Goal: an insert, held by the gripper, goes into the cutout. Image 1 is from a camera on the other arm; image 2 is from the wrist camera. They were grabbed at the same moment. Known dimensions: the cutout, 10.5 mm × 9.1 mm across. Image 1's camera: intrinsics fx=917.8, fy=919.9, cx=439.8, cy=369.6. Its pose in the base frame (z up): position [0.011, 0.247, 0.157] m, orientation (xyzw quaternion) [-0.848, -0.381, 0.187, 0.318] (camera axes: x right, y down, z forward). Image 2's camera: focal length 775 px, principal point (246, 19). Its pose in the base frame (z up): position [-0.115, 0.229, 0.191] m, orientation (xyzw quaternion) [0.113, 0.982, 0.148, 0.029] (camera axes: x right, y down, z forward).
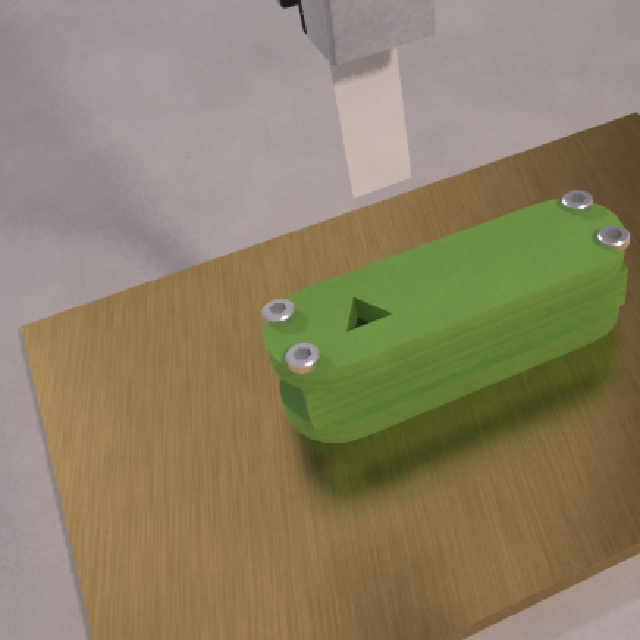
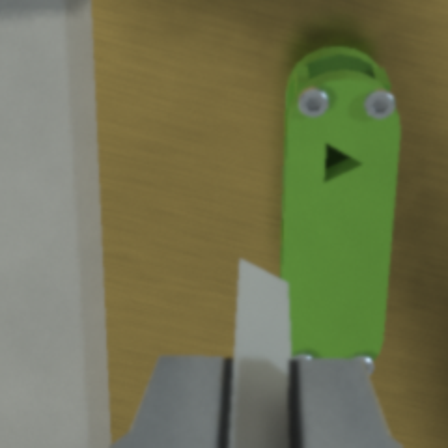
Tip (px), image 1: (375, 178)
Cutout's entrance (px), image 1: (364, 313)
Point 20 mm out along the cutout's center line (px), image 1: (350, 238)
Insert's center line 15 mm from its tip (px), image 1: (362, 94)
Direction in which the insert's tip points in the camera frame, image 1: [0.07, 0.68, 0.73]
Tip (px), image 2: (255, 282)
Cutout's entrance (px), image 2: (337, 163)
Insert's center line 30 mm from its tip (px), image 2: (253, 411)
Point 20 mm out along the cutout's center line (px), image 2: (346, 208)
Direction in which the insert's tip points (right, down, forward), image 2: [0.02, -0.30, 0.95]
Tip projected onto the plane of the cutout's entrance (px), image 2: (258, 164)
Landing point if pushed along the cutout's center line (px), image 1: (404, 369)
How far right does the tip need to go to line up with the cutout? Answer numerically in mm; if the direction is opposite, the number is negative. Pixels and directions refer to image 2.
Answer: 18.7
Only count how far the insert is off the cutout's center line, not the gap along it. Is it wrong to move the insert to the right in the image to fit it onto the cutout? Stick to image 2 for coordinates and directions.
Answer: No
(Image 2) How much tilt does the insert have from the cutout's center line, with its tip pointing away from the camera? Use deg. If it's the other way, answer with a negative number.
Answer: 0.0
